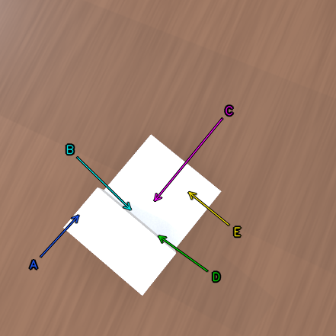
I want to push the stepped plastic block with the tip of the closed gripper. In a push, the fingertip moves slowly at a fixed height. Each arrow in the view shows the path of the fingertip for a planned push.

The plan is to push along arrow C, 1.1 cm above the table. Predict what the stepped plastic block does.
It slides along with almost no turn.
